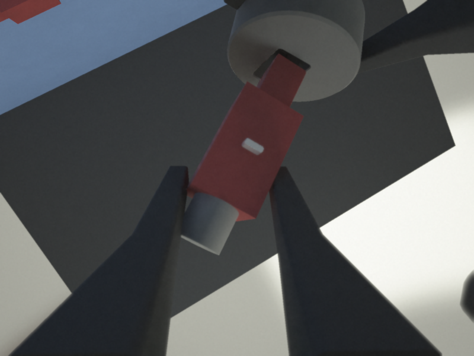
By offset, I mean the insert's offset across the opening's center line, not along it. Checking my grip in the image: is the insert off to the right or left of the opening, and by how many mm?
Right, 1.5 mm
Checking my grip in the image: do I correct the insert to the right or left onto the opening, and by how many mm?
Left, 1.5 mm
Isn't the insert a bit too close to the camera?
Yes
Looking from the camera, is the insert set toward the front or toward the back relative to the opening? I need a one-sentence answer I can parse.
It is set toward the front.
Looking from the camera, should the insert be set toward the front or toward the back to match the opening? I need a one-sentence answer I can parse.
It should be set toward the back.
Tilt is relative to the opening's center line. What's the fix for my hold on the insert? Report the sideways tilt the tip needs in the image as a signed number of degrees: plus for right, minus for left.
-14°
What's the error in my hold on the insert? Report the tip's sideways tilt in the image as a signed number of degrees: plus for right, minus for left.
14°
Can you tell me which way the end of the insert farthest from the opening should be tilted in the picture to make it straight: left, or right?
Right
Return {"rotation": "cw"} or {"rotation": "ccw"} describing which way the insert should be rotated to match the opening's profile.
{"rotation": "cw"}
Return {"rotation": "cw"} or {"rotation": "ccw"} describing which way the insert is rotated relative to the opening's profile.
{"rotation": "ccw"}
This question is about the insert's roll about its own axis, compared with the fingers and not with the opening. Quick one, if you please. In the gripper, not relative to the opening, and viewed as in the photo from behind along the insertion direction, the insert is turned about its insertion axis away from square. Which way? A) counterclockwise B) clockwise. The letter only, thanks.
B
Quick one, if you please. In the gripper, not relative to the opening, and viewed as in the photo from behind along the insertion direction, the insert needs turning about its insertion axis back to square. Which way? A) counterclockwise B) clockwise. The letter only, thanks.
A
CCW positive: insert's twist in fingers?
-15°
